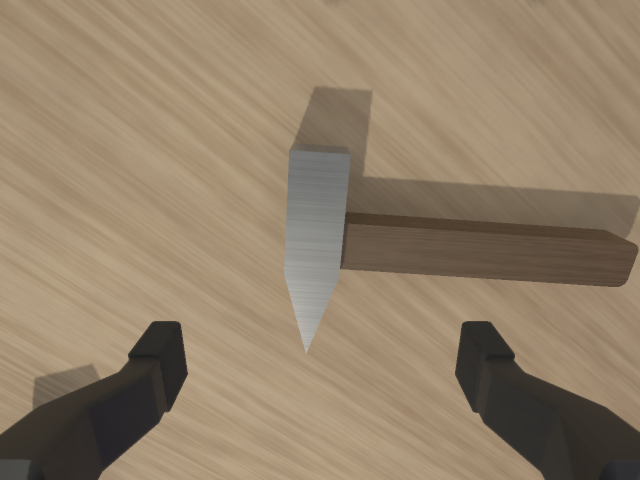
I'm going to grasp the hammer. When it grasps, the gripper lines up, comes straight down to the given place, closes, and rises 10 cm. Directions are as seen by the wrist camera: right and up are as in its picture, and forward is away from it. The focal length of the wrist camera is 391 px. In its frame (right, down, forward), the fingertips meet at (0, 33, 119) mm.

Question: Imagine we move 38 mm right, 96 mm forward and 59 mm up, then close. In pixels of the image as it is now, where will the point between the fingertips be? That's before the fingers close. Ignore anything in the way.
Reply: (389, 192)

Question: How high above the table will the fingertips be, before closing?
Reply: 15 mm

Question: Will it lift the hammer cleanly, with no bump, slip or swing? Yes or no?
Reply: No
